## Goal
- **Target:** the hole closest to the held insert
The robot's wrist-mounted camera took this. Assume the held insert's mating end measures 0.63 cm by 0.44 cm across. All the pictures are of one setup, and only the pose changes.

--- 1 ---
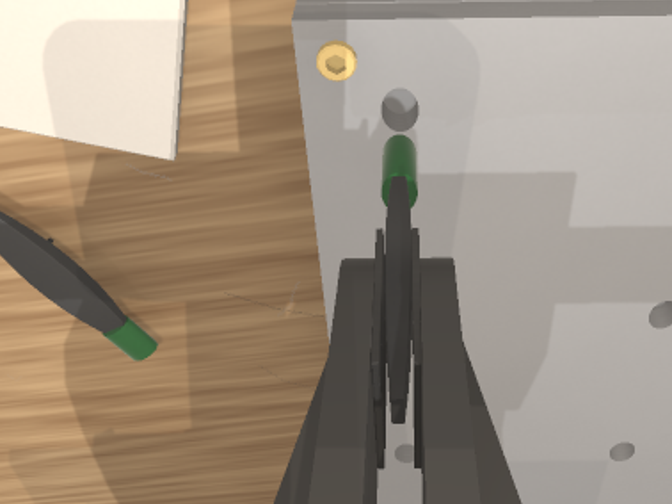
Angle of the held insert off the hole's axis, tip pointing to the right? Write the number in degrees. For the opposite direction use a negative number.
0
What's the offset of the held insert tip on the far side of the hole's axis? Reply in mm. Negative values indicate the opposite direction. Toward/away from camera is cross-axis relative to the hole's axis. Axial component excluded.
0
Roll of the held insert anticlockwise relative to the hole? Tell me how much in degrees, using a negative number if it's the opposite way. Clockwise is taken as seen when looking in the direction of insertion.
0
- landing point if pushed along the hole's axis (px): (399, 110)
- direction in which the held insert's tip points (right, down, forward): [0.00, -0.66, 0.76]
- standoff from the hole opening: 10 mm

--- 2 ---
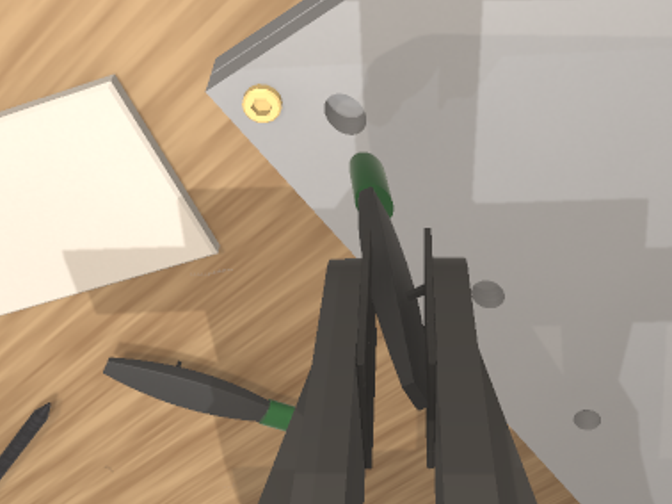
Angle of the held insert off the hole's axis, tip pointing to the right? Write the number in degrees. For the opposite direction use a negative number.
-5
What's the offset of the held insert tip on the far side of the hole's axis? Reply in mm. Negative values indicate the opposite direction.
+2
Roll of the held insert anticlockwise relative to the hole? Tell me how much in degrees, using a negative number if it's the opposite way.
-8
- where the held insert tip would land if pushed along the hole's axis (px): (365, 127)
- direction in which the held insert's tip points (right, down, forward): [-0.15, -0.57, 0.81]
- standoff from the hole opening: 11 mm

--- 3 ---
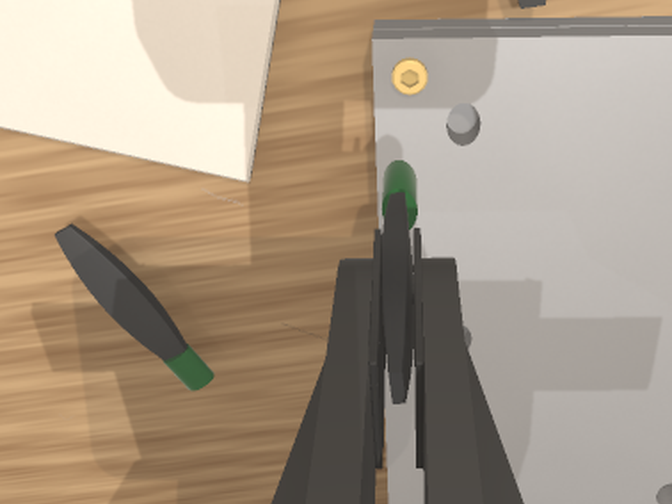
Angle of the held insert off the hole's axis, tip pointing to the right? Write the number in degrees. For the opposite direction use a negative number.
0
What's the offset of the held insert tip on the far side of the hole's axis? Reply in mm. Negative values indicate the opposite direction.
-1
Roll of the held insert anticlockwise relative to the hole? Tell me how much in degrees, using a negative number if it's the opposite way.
+5
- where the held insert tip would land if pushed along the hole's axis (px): (400, 122)
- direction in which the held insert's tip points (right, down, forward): [0.00, -0.51, 0.86]
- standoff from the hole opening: 20 mm

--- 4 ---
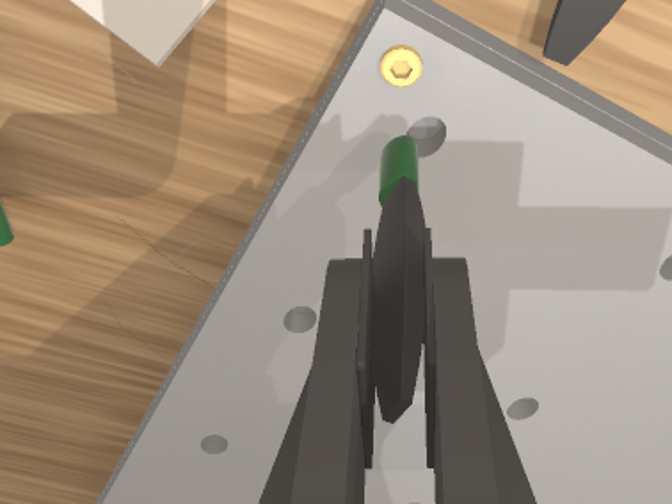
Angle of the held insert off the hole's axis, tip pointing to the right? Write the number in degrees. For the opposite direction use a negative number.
-2
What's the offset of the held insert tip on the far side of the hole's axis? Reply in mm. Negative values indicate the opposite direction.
-2
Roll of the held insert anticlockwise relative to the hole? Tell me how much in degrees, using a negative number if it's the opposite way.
0
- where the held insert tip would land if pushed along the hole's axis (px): (401, 125)
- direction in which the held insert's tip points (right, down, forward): [0.00, -0.66, 0.76]
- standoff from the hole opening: 7 mm

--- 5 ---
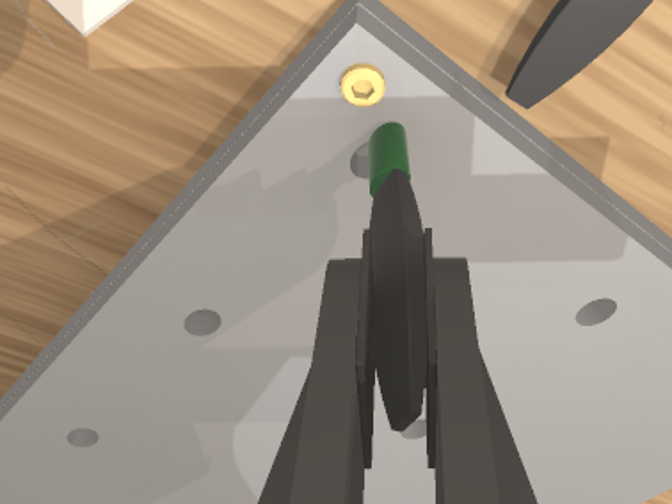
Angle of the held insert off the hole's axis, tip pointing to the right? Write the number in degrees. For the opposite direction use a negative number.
-3
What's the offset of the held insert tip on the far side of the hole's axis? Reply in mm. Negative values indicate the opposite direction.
-4
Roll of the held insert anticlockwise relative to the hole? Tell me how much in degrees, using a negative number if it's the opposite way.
+11
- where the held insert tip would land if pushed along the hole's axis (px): (386, 136)
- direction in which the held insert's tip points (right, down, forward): [-0.06, -0.73, 0.68]
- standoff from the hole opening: 1 mm

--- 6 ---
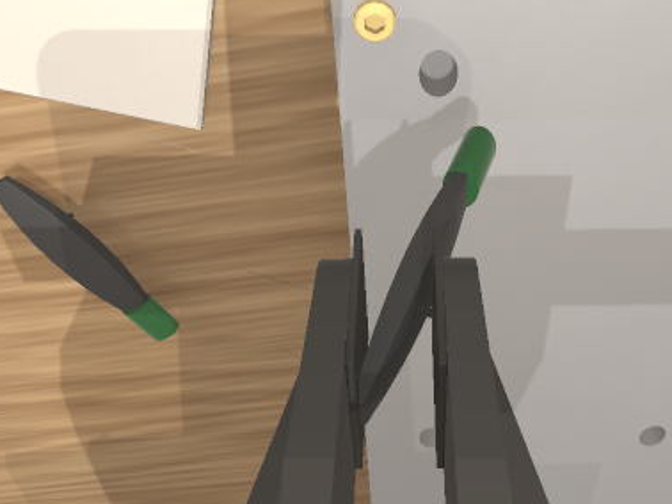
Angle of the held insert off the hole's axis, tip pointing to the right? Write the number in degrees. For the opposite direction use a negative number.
+21
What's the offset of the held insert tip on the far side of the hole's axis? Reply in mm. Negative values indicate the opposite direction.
+4
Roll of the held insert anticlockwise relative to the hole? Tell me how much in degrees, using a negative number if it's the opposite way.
0
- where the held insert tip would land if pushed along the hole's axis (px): (473, 94)
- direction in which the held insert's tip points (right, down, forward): [0.34, -0.69, 0.64]
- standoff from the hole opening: 12 mm

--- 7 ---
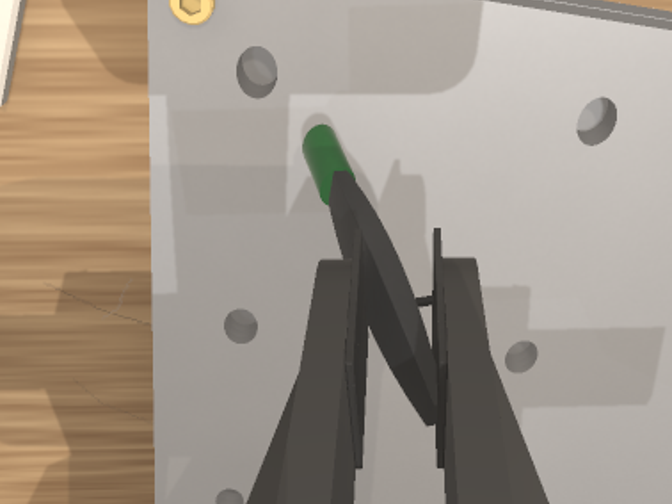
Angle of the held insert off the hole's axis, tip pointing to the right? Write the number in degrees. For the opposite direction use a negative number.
-22
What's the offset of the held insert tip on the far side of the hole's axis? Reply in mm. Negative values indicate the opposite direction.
+4
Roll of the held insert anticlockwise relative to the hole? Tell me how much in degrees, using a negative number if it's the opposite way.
+1
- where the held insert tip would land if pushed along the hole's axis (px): (322, 118)
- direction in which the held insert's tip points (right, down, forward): [-0.34, -0.70, 0.63]
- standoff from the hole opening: 8 mm

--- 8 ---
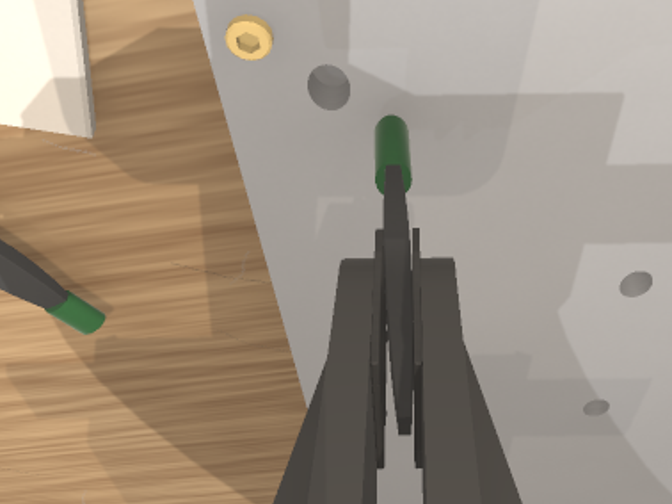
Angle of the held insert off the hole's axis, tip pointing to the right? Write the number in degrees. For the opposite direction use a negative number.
-2
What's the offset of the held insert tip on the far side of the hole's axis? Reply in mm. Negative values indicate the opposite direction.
+5
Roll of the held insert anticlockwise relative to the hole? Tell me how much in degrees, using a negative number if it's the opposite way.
-1
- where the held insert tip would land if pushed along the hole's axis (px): (391, 119)
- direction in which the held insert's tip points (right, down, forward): [-0.04, -0.76, 0.65]
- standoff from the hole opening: 3 mm
